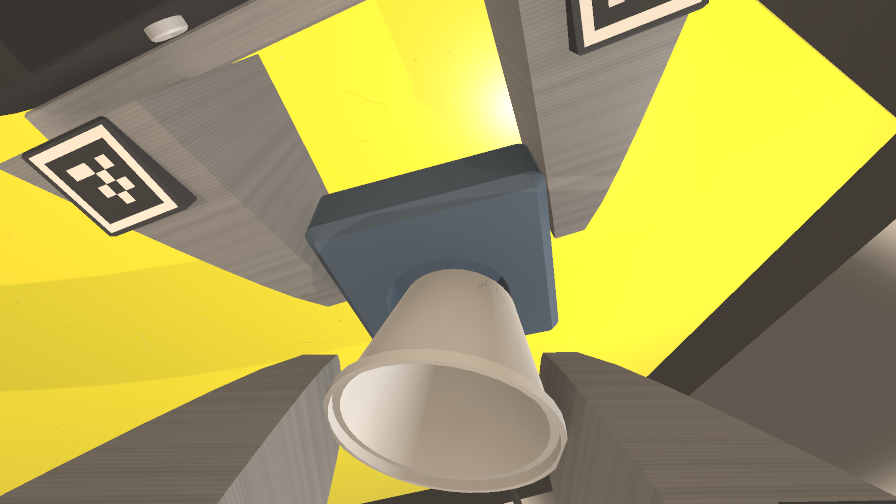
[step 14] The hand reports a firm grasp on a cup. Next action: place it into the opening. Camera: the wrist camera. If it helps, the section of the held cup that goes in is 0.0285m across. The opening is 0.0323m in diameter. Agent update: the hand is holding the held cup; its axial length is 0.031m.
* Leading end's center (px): (458, 314)
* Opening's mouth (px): (449, 304)
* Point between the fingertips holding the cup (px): (440, 383)
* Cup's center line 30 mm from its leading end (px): (441, 431)
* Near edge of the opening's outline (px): (444, 258)
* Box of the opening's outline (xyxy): [387, 258, 510, 341]
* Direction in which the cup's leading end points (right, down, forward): [0.13, -0.58, 0.81]
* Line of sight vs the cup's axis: 45 deg
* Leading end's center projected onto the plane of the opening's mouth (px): (457, 301)
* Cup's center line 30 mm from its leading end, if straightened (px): (470, 438)
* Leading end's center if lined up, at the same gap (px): (450, 317)

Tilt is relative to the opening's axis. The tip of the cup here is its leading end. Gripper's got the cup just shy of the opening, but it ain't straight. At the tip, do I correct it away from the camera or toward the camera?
Toward

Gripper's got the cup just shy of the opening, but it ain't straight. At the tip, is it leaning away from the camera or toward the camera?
Away

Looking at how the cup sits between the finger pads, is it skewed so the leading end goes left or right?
Right

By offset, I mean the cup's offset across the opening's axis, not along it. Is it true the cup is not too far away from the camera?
Yes

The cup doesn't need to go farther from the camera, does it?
Yes, it does.

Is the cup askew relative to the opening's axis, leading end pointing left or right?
Right
